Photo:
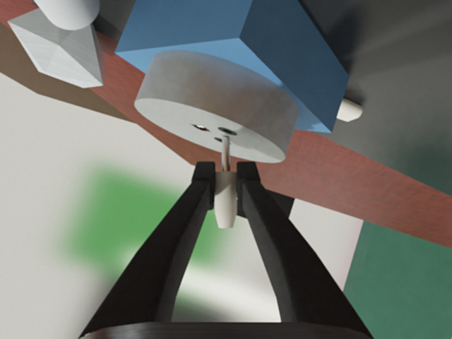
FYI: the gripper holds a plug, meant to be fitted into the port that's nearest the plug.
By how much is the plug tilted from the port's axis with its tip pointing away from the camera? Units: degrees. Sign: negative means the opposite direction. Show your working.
If it were straight, the plug would be seen about 78° from end-on
It's seen about 77° from end-on
Its tail end leans 78 - 77 = 1° toward the camera, so its tip points away from the camera
Answer: 1

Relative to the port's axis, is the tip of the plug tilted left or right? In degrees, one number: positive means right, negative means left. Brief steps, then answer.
Tip at [225, 136]
30 mm back along its center line: [225, 197]
If it were straight, that would be at [205, 193]
The difference has a component of 20.3 px right
At about 2.06 px/mm, that's 20.3 / 2.06 = 9.9 mm
Its tail end leans asin(9.9 / 30) = 19° that way, so its tip points left
Answer: -19

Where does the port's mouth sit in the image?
[227, 131]

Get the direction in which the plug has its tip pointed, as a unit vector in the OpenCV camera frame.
[0.00, -0.99, 0.14]

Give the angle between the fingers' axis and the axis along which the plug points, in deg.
65°

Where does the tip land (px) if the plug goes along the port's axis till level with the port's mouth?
[227, 133]
